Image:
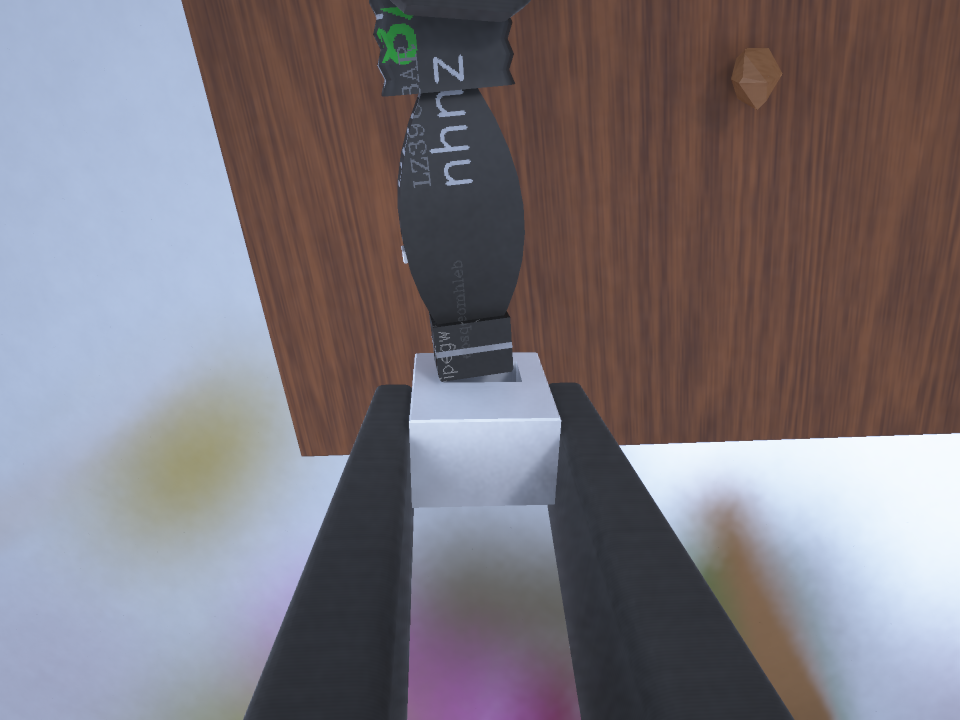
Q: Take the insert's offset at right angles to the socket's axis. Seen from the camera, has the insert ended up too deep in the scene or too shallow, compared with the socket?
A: Too shallow
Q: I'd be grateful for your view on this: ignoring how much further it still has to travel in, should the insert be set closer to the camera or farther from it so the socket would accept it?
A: farther
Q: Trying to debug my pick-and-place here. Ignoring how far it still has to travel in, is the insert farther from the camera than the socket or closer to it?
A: Closer
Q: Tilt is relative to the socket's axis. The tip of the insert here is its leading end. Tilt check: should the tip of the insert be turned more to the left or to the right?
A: left
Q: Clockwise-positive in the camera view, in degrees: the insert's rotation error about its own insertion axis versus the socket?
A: -6°
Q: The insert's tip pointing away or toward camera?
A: away
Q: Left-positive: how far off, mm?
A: 1 mm
